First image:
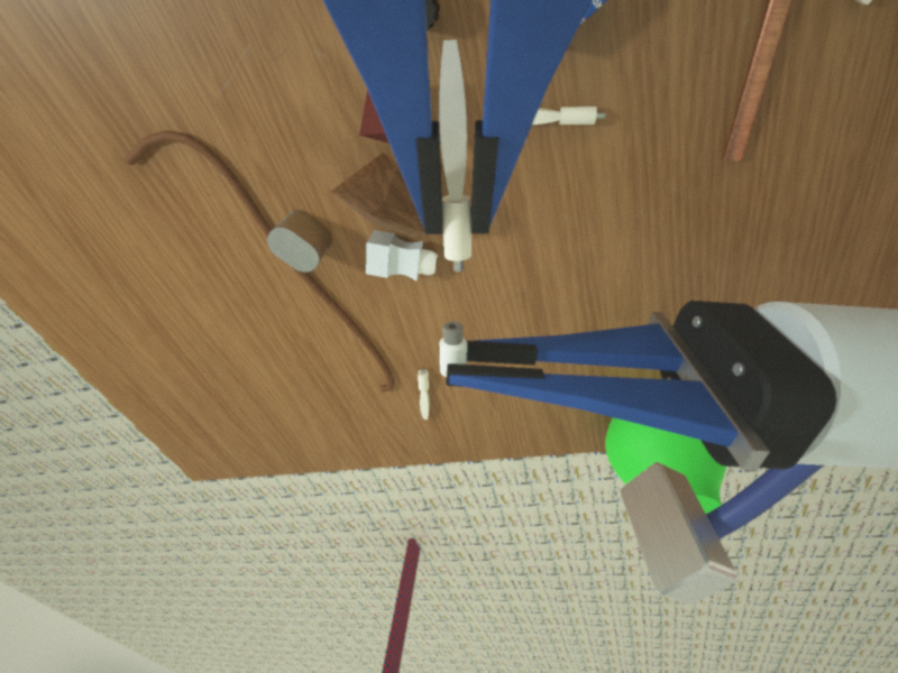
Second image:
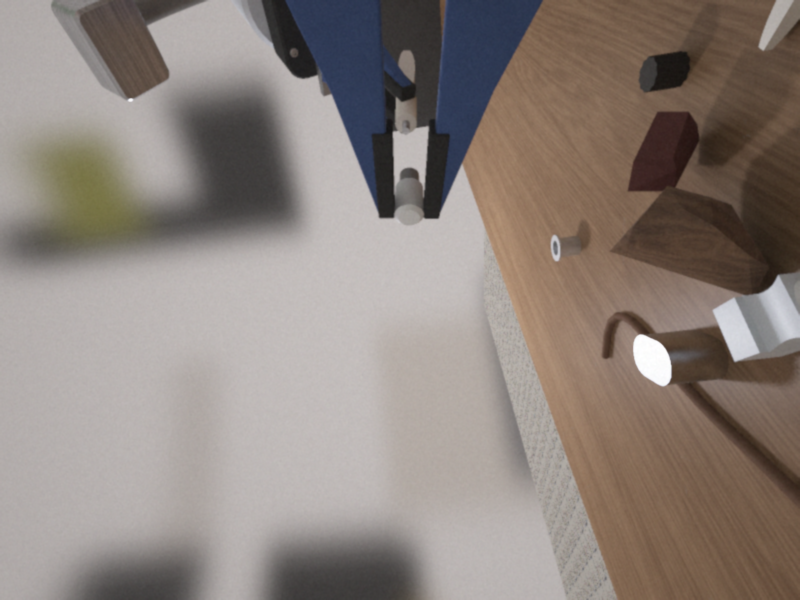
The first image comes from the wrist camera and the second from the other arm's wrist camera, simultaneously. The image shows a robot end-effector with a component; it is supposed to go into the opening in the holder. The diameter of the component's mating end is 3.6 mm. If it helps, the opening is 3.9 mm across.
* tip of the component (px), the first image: [458, 269]
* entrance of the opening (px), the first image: [453, 326]
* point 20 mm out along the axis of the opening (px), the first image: [452, 281]
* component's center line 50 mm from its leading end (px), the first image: [453, 119]
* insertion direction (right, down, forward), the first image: [0.01, 0.83, 0.56]
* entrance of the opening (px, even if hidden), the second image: [409, 174]
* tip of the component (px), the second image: [405, 131]
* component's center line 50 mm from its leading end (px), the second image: [406, 73]
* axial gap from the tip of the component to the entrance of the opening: 2.55 cm
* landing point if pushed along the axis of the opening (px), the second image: [405, 170]
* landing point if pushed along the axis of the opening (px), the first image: [458, 328]

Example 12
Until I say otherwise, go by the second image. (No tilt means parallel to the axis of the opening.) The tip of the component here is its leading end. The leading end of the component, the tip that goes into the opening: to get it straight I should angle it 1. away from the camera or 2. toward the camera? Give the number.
1

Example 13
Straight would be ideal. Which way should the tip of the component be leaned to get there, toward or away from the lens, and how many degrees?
Away from the lens, 2°

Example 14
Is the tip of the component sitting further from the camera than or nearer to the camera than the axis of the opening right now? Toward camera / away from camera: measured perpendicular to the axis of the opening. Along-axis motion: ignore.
nearer
